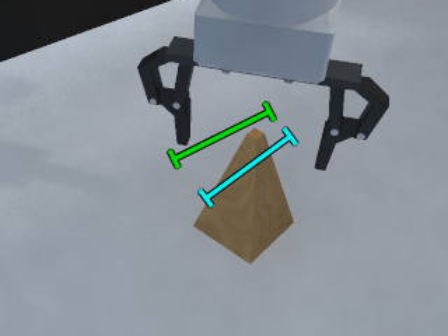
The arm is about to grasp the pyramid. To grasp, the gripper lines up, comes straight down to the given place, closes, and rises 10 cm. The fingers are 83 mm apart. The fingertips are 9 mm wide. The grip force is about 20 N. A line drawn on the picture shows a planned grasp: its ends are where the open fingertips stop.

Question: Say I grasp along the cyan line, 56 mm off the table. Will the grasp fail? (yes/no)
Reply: no
